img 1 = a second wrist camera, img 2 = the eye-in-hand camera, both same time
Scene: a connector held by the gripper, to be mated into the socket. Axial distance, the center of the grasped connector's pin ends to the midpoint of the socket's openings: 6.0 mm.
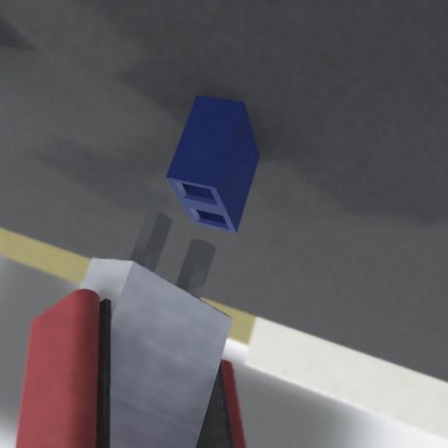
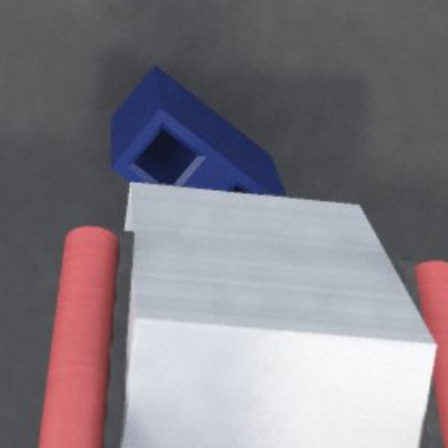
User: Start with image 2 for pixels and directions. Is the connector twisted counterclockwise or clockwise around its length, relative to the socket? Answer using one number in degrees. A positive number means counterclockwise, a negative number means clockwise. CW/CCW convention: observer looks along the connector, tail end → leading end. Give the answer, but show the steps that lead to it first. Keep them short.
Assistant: Across its leading end, its midline runs from [161, 197] to [289, 210]
Matched to the socket, that would run from [175, 165] to [275, 242]
So it's rolled about 32° counterclockwise
So: 32
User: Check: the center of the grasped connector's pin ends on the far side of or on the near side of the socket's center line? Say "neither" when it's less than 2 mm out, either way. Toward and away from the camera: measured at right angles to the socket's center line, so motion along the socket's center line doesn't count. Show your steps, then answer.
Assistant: Image 2: leading end at [226, 204], socket at [202, 190]
Image 1: leading end at [182, 229], socket at [203, 206]
Let g be the gap along the axis, d the offset away from image 2's camera, and s the offset to the right in image 2
s ≈ 2.4 mm
In image 2 it looks 2.2 mm out along the axis: 0.4 g + 0.92 d - 0.02 s = 2.2
In image 1 it looks 5.5 mm out along the axis: 0.94 g - 0.32 d - 0.11 s = 5.5
Solving: g = 6.1 mm, d = -0.2 mm
So: neither
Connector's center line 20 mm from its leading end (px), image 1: [147, 331]
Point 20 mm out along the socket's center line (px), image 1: [170, 304]
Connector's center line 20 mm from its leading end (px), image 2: [247, 288]
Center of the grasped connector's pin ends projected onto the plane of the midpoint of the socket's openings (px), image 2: [220, 183]
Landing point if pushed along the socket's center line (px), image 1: [192, 201]
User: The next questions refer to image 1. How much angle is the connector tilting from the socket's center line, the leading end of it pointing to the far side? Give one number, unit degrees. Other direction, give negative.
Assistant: 0
